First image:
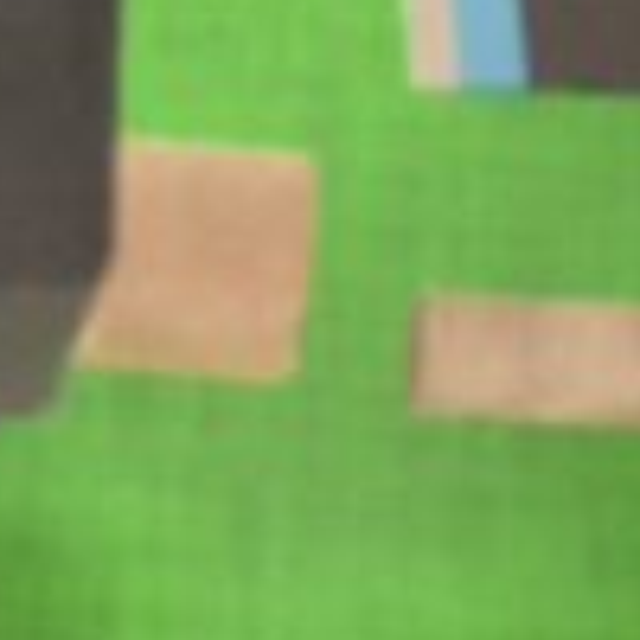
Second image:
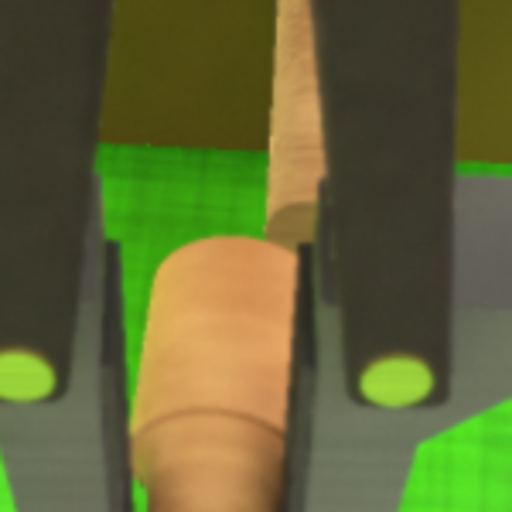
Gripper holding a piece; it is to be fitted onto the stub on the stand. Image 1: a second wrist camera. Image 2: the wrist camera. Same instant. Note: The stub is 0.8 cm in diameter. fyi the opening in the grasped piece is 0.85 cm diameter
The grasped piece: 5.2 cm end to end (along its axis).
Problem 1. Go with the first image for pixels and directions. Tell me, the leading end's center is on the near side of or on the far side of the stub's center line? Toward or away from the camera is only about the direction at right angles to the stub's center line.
far side
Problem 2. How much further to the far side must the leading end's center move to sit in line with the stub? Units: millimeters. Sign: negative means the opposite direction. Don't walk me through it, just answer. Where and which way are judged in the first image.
-3.2
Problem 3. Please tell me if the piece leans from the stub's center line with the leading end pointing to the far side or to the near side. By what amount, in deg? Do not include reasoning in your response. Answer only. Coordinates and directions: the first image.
near side, 2°
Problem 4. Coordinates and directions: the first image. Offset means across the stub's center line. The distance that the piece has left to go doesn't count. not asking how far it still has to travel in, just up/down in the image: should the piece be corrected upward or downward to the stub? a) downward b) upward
a
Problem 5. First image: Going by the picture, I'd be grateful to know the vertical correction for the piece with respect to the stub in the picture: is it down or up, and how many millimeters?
Down, 5.0 mm
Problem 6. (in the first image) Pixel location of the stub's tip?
[414, 352]
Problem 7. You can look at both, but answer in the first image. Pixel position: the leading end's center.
[297, 270]
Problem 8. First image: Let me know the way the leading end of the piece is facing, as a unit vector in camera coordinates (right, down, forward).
[0.99, 0.11, -0.06]
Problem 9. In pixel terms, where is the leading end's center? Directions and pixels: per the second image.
[239, 296]
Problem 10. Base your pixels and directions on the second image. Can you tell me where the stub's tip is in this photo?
[309, 233]
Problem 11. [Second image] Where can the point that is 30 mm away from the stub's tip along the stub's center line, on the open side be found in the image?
[297, 507]
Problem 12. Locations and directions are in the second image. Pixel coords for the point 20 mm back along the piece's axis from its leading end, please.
[215, 482]
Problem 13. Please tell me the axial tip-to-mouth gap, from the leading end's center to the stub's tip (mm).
7.8 mm
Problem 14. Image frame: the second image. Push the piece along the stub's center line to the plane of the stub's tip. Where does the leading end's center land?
[243, 229]
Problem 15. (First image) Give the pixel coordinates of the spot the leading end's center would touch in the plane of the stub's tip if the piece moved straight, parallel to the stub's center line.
[412, 277]
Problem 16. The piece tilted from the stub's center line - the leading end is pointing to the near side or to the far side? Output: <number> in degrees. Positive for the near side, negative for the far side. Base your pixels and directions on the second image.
+1
